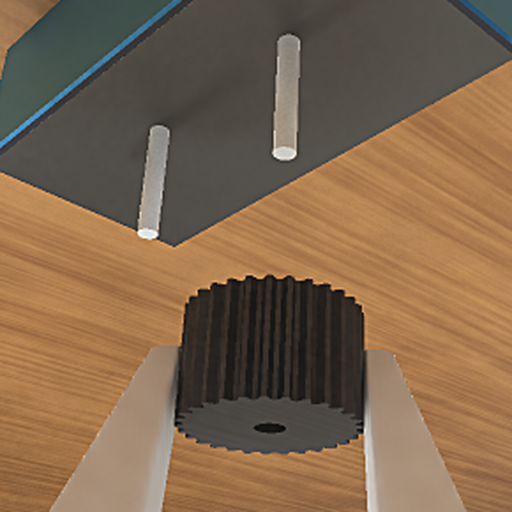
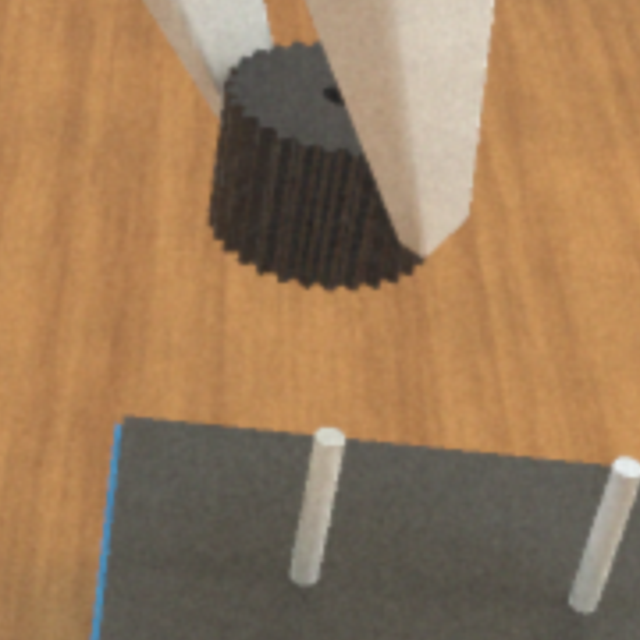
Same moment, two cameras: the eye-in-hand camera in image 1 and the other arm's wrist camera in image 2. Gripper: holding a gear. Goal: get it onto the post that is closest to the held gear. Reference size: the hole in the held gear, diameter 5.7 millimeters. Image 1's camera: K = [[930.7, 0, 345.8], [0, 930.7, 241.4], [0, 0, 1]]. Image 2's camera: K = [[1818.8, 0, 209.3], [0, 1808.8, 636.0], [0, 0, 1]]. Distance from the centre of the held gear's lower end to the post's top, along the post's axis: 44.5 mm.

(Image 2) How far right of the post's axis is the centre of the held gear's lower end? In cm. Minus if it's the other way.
-0.76
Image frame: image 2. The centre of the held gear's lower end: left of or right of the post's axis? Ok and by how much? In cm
Left, 0.76 cm
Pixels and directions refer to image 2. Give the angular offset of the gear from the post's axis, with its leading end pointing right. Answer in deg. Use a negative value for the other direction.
-0.4
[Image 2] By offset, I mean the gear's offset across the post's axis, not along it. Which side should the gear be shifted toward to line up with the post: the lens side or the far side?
the far side
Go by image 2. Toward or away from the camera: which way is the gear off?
Toward the camera
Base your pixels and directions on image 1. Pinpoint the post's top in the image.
[284, 153]
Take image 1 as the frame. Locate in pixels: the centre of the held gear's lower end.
[274, 314]
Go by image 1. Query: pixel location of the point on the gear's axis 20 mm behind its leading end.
[270, 419]
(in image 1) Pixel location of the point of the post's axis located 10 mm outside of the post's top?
[283, 192]
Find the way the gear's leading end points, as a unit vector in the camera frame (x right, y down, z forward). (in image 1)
[0.00, -0.88, 0.48]
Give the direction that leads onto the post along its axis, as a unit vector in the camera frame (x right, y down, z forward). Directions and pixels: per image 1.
[0.00, -0.87, 0.49]
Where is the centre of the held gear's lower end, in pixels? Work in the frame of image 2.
[318, 229]
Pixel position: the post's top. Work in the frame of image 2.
[330, 436]
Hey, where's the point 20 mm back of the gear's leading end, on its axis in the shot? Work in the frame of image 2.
[340, 105]
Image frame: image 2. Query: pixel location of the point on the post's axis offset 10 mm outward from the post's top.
[339, 389]
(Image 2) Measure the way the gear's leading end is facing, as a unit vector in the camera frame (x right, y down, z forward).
[-0.11, 0.72, 0.69]
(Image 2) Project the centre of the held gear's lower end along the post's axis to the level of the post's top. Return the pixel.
[279, 462]
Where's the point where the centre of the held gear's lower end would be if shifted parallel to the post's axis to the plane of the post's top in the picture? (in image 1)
[282, 120]
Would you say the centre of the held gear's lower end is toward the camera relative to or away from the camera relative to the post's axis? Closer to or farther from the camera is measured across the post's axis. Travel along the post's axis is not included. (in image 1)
Toward
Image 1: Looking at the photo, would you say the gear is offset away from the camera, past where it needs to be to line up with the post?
No
